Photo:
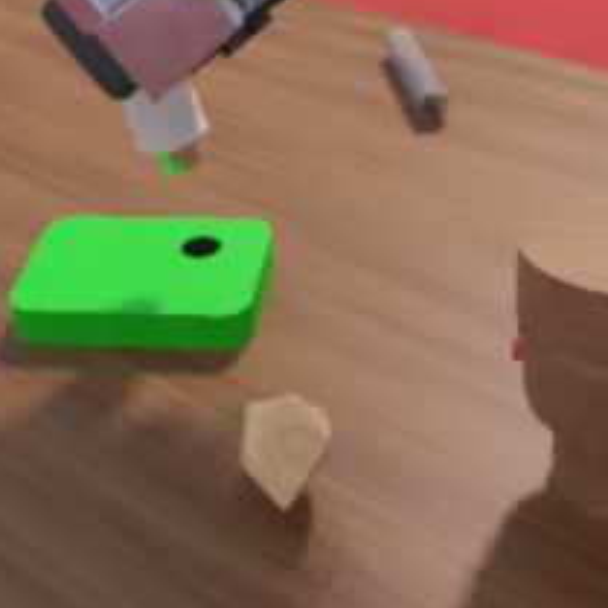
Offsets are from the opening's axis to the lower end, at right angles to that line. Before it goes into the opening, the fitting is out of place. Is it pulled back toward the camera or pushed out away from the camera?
Pulled back
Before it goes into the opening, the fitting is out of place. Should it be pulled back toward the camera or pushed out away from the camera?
Pushed out
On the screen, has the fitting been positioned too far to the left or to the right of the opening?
It has been positioned too far to the left.
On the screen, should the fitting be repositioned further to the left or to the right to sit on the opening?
It should be repositioned further to the right.
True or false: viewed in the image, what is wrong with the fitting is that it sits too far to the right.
False
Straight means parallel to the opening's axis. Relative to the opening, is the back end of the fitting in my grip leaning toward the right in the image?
No
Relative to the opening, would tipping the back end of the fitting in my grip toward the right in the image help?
Yes
